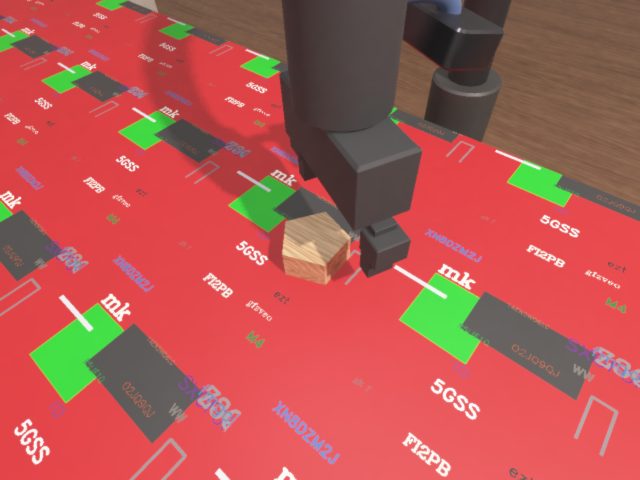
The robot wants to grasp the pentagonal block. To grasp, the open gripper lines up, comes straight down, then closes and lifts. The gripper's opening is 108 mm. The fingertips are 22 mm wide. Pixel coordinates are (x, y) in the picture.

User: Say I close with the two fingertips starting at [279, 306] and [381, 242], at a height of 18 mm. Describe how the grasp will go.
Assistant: A finger catches its edge, and pushes it aside.
